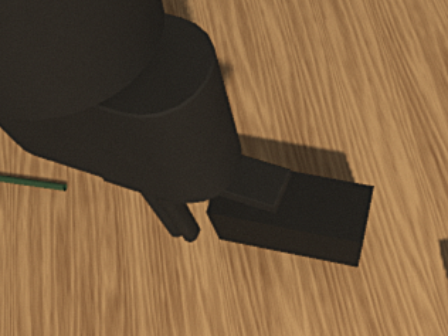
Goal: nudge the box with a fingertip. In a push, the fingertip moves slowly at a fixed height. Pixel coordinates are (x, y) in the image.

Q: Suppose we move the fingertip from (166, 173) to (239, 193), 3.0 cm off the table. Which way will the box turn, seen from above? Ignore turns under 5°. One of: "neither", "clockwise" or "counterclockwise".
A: neither
